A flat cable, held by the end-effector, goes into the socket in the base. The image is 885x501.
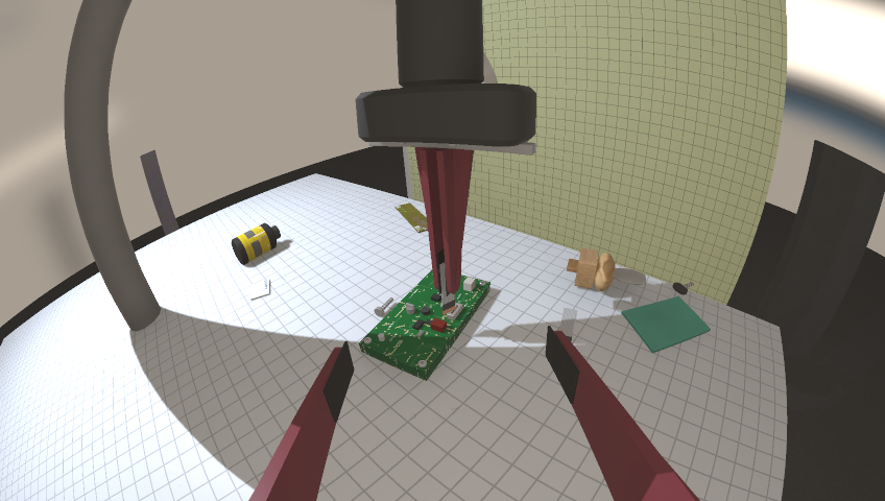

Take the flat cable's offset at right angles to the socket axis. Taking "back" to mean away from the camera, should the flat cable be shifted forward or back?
back
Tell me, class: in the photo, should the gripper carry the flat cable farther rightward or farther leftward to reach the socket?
It should carry it farther rightward.
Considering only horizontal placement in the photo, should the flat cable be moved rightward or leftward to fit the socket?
It should be moved rightward.
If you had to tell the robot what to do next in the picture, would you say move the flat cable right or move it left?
I'd say move it right.
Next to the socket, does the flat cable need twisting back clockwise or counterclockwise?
counterclockwise
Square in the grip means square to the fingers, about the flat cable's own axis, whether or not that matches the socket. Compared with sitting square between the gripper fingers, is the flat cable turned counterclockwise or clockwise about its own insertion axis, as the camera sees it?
Clockwise
